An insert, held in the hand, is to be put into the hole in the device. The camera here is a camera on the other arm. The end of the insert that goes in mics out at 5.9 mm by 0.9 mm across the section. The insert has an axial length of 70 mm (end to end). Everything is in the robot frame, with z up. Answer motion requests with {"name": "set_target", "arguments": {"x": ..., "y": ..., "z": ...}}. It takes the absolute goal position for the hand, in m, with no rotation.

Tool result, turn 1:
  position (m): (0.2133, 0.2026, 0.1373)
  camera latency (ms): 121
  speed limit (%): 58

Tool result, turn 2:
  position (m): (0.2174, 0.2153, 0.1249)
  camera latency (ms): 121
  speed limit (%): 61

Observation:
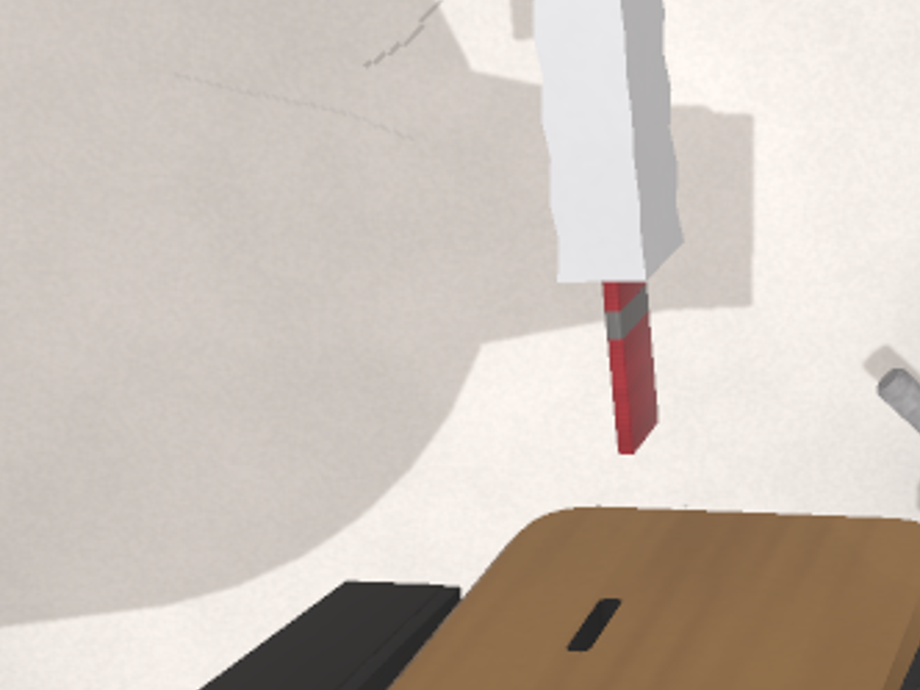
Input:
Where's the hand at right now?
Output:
(0.2174, 0.2153, 0.1249)
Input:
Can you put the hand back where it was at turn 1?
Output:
{"name": "set_target", "arguments": {"x": 0.2133, "y": 0.2026, "z": 0.1373}}
